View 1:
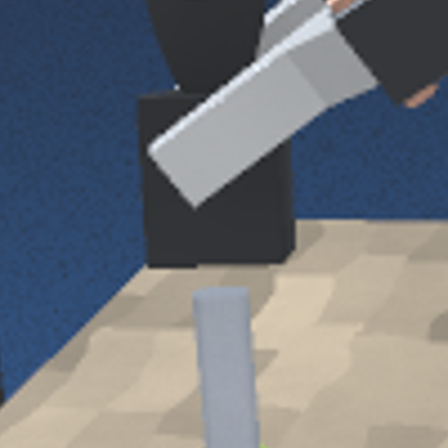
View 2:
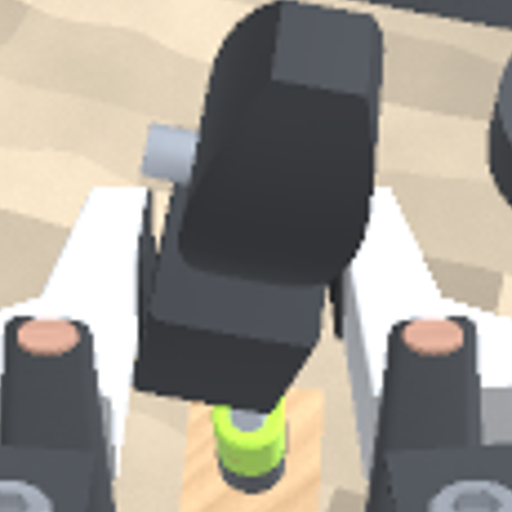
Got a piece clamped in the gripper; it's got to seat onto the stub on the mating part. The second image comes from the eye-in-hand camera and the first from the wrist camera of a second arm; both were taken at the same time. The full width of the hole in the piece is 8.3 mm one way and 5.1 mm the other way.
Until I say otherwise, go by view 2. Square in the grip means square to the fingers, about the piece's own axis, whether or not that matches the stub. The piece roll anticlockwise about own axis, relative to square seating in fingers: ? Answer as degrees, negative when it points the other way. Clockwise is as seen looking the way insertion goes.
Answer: -8
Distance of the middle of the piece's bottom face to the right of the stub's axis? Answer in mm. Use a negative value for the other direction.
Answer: -3
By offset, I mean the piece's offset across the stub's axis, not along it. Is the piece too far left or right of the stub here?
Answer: left
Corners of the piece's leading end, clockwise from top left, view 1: (145, 269), (164, 253), (297, 249), (284, 265)
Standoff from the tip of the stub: 6 mm
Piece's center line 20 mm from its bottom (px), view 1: (214, 112)
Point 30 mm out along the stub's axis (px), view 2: (234, 225)
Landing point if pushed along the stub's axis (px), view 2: (217, 345)
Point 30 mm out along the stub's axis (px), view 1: (202, 81)
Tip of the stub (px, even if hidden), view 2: (243, 339)
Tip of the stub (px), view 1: (220, 292)
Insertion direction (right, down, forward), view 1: [0.06, 0.92, 0.39]
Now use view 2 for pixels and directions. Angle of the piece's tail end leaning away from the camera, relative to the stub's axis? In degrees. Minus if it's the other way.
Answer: -2
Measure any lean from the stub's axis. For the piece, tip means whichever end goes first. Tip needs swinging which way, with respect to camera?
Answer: Toward the camera.
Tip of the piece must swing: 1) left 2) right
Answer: 2
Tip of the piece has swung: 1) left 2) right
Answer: 1
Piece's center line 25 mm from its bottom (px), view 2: (251, 235)
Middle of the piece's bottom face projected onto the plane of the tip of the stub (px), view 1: (225, 299)
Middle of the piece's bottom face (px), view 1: (222, 259)
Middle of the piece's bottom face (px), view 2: (214, 327)
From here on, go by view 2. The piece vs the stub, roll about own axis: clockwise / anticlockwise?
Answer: Clockwise
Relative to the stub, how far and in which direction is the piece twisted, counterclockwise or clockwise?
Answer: It's twisted 4° clockwise.
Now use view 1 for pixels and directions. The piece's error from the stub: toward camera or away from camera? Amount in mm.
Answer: Toward camera, 3 mm.
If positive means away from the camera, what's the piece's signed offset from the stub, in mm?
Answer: -3 mm
